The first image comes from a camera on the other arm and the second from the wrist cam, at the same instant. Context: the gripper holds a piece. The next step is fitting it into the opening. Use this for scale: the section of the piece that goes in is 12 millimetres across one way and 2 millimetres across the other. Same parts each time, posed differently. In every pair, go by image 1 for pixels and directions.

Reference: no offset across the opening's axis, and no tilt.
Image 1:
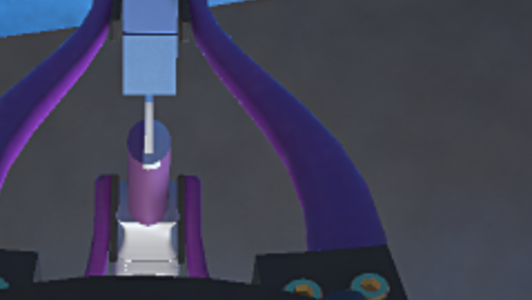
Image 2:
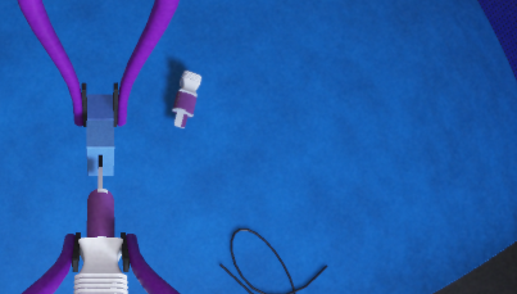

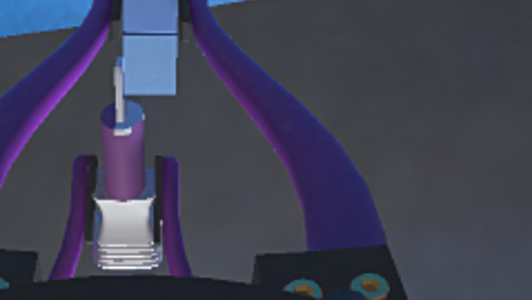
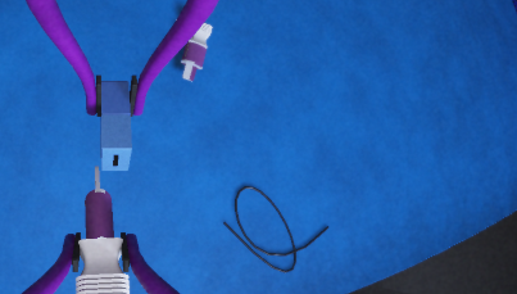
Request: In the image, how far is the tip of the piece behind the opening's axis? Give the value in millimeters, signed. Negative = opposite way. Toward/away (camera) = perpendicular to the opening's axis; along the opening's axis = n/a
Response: 9.8
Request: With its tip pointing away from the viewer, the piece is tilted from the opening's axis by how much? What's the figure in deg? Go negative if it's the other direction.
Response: 11
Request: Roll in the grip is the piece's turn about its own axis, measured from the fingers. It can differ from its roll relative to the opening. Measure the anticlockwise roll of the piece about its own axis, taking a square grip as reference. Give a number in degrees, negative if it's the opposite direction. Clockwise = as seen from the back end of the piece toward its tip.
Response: 0
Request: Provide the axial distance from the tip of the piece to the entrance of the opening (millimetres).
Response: 1.7 mm

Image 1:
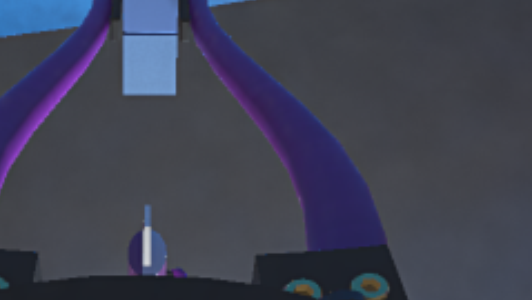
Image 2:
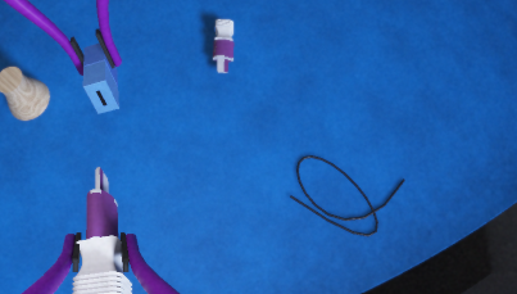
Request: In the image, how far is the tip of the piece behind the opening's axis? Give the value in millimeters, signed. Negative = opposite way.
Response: -0.1
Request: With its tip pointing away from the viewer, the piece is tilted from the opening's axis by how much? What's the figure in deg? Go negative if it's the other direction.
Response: 0
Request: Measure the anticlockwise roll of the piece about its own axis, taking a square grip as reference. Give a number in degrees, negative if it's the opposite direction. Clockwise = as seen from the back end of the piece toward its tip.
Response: 20
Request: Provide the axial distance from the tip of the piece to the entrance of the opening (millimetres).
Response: 51.0 mm
